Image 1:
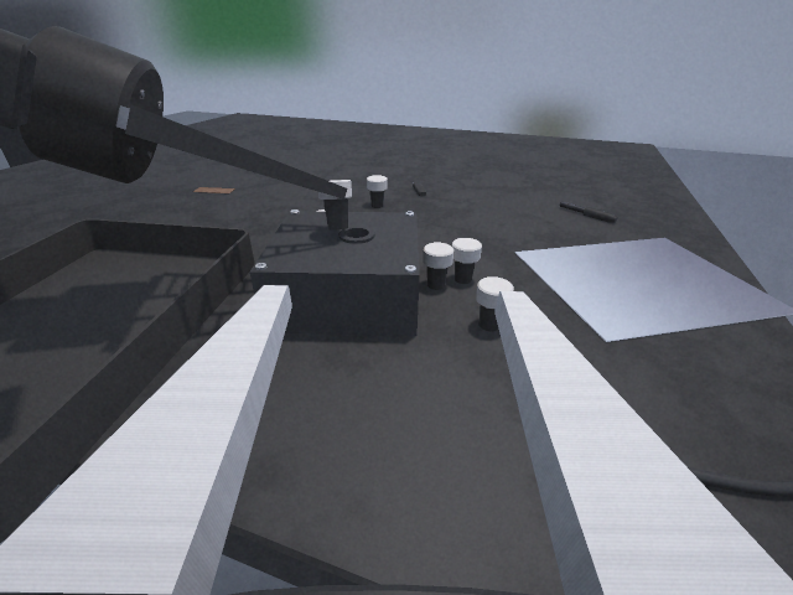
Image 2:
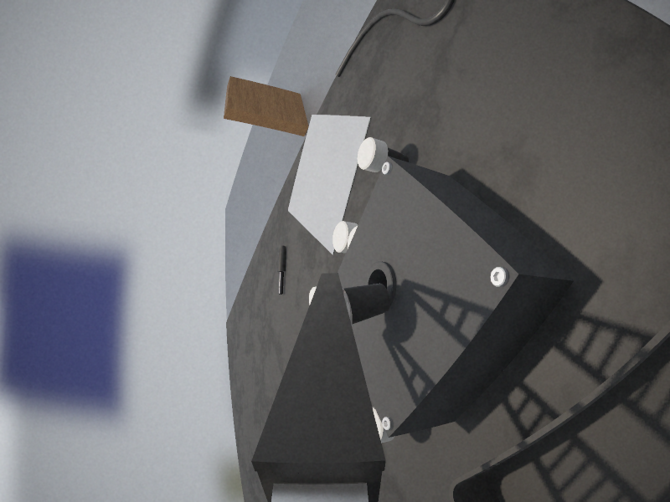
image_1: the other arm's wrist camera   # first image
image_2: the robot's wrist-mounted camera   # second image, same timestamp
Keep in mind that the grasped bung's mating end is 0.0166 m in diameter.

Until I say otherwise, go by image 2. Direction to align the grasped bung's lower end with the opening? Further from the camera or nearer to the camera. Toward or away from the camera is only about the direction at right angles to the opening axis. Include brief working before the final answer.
Image 2: tip at (382, 297), opening at (377, 286)
Image 1: tip at (338, 228), opening at (356, 232)
Let g be the gap along the axis, d the offset away from image 2's camera, and s the offset downward in image 2
s ≈ 5.4 mm
In image 2 it looks -3.1 mm out along the axis: 0.83 g + 0.56 d - 0.01 s = -3.1
In image 1 it looks -12.9 mm across the axis (right is positive): 0.85 d - 0.53 s = -12.9
Solving: g = 4.3 mm, d = -11.8 mm
=> Further
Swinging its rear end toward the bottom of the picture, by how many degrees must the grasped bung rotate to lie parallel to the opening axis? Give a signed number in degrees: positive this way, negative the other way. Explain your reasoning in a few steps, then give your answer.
Tip at (382, 297)
10 mm back along its center line: (363, 302)
If it were straight, that would be at (364, 296)
The difference has a component of 5.7 px toward the bottom of the picture
At about 2.18 px/mm, that's 5.7 / 2.18 = 2.6 mm
Its rear end leans asin(2.6 / 10) = 15° that way, so its tip points toward the top of the picture
=> -15
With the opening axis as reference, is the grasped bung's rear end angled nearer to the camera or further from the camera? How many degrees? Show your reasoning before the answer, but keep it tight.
Tip at (382, 297)
10 mm back along its center line: (363, 302)
If it were straight, that would be at (364, 296)
The difference has a component of 1.4 px further from the camera
At about 1.15 px/mm, that's 1.4 / 1.15 = 1.2 mm
Its rear end leans asin(1.2 / 10) = 7° that way, so its tip points nearer to the camera
=> 7 degrees further
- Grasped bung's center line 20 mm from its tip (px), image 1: (335, 199)
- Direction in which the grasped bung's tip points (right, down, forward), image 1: [0.05, 0.96, 0.28]
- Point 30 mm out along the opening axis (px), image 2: (323, 282)
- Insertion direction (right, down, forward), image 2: [0.89, 0.11, 0.45]
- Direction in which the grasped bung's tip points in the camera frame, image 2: [0.92, -0.16, 0.35]
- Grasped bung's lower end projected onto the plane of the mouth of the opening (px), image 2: (390, 298)
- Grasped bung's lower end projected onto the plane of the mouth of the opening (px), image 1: (338, 234)
